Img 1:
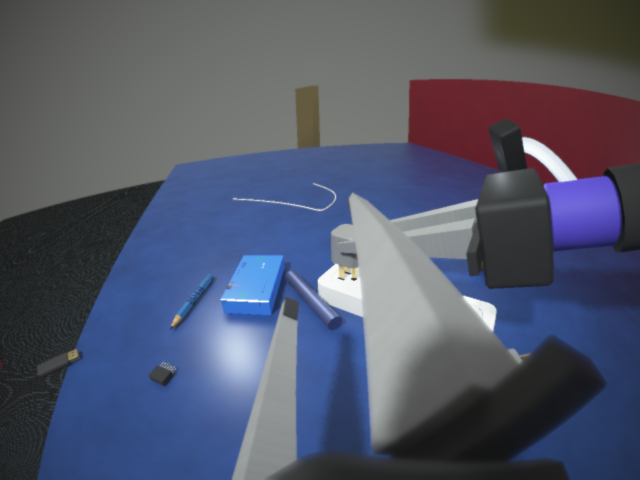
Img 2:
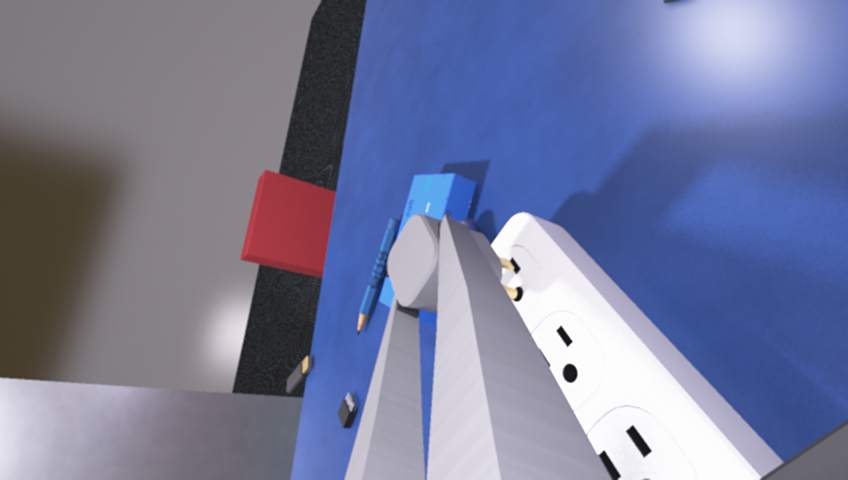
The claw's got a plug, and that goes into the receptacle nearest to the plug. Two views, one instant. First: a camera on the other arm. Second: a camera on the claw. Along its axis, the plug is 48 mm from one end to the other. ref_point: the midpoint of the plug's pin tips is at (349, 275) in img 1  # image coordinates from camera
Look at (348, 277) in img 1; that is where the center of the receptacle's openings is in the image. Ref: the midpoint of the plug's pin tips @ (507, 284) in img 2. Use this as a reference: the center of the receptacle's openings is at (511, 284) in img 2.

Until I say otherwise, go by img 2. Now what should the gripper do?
It's lined up and straight, so guide it straight in.
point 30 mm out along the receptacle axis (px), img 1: (349, 250)
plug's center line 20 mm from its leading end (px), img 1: (349, 257)
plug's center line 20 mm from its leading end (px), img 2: (470, 274)
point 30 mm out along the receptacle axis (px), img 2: (454, 269)
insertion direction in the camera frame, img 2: [0.83, 0.25, 0.50]
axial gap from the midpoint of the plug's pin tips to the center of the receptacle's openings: 2 mm
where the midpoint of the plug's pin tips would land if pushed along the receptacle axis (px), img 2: (511, 285)
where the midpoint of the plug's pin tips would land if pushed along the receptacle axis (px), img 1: (349, 277)
